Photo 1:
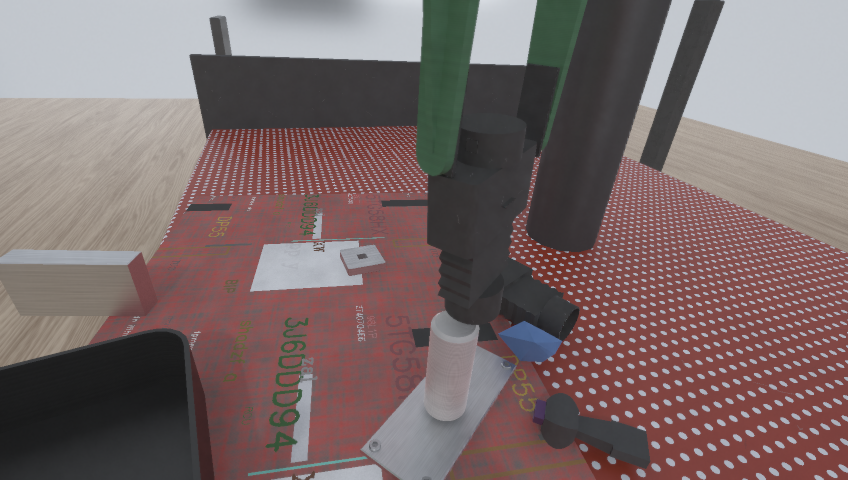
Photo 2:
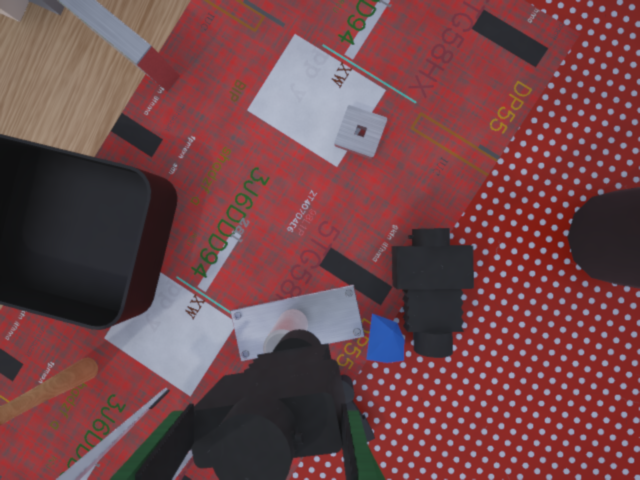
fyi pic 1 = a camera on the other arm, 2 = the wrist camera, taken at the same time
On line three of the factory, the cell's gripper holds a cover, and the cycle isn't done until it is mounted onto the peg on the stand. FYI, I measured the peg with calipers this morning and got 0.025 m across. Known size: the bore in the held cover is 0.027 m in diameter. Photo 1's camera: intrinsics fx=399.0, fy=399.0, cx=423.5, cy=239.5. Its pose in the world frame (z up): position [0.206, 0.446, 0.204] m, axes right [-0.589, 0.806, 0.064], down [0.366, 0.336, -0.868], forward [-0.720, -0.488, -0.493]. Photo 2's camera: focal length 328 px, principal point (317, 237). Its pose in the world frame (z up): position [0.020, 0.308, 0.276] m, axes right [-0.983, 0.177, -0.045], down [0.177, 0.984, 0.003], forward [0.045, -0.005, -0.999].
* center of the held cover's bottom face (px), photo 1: (472, 305)
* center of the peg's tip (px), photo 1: (455, 322)
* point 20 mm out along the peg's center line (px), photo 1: (459, 291)
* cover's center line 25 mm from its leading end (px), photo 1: (475, 267)
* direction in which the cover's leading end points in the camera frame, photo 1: [-0.01, 0.84, 0.54]
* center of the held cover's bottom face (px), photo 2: (300, 352)
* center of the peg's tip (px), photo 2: (281, 349)
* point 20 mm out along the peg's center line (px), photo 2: (276, 361)
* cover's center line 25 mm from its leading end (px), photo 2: (292, 368)
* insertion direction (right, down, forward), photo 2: [0.04, 0.00, 1.00]
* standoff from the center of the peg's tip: 4.9 mm
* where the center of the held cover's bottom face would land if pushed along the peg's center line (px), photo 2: (301, 349)
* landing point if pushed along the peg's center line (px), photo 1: (470, 312)
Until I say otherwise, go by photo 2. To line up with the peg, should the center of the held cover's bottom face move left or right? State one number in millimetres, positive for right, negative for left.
-11.7
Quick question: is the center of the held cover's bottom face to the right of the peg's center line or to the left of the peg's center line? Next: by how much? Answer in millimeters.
11.7 mm right
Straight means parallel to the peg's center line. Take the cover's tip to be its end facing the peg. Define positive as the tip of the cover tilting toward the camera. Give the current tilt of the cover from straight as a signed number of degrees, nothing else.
2
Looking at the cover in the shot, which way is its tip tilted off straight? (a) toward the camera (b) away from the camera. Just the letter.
a
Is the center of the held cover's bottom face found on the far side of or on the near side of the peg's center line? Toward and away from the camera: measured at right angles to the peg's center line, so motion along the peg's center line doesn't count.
near side
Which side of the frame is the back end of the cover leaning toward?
Left
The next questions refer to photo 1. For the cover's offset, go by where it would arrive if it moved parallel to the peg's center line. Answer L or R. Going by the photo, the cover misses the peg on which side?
R
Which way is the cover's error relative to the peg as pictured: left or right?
Right
